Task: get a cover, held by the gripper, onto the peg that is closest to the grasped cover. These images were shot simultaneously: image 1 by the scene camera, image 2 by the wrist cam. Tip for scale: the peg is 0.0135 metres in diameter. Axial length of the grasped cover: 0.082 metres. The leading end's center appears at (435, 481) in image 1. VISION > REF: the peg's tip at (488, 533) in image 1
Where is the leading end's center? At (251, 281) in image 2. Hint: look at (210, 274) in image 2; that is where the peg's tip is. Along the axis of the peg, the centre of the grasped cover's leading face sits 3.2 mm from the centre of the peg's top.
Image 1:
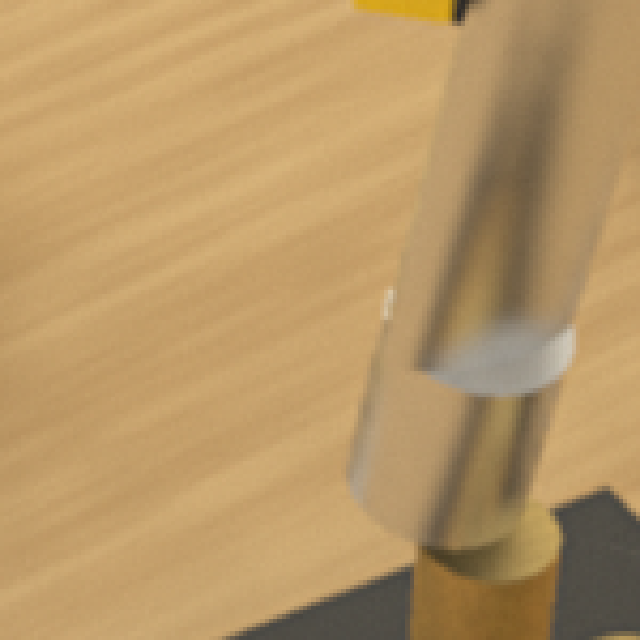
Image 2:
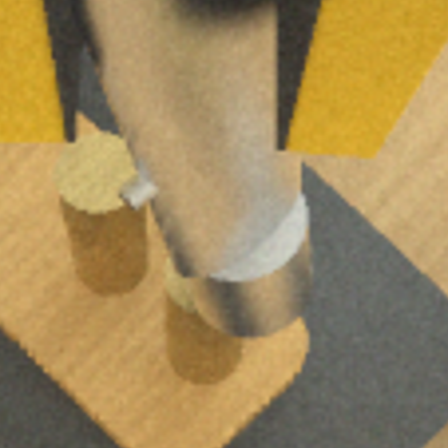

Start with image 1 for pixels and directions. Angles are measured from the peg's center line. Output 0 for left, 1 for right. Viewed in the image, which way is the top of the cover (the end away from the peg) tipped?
1

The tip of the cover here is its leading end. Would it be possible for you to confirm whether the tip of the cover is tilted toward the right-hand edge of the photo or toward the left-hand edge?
It is tilted toward the left-hand edge.
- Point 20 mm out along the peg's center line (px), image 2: (214, 222)

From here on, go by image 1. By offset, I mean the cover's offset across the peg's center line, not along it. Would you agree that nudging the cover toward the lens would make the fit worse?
No
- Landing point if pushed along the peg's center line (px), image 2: (249, 289)
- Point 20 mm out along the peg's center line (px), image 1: (504, 373)

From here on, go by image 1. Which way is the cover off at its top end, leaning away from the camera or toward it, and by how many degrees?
Toward the camera, 4°

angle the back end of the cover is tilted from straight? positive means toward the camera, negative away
+4°
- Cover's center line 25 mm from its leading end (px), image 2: (234, 205)
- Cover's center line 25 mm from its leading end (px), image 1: (488, 297)
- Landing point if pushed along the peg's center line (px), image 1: (433, 506)
